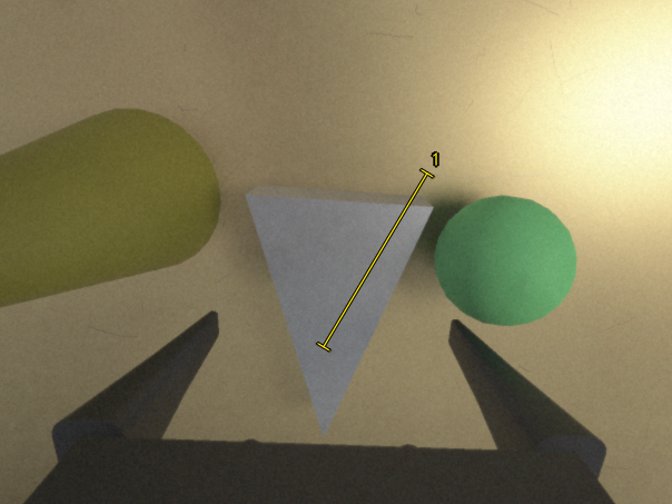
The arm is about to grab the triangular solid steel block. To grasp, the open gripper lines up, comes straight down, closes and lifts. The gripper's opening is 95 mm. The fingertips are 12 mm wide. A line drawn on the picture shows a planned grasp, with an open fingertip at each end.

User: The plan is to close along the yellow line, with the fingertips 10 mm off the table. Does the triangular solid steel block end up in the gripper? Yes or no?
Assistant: No
